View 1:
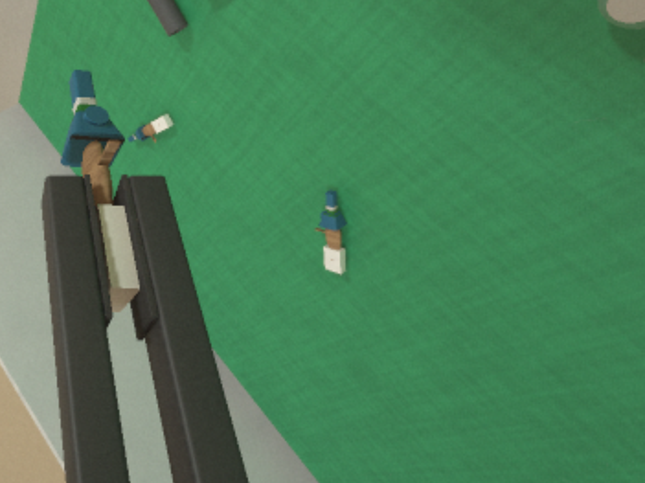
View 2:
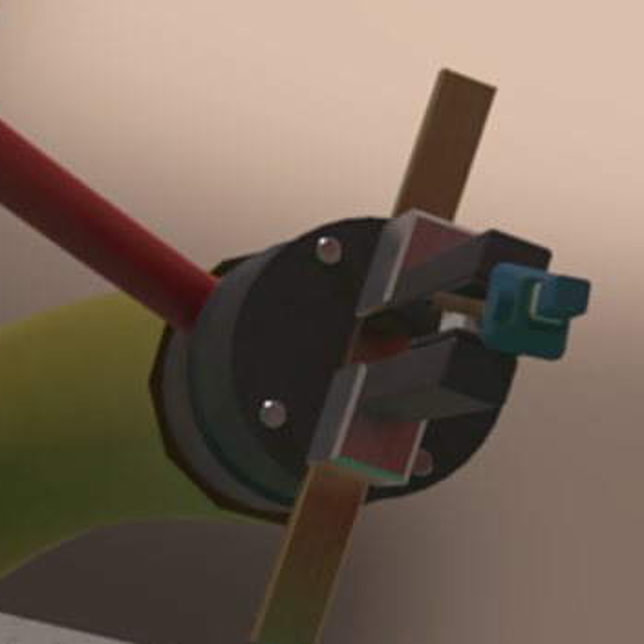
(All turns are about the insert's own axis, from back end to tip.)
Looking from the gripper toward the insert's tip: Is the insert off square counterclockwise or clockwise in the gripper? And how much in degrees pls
clockwise, 7°
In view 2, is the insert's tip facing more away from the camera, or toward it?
toward
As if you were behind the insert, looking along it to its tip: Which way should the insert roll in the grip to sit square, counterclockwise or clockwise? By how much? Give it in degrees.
counterclockwise, 7°
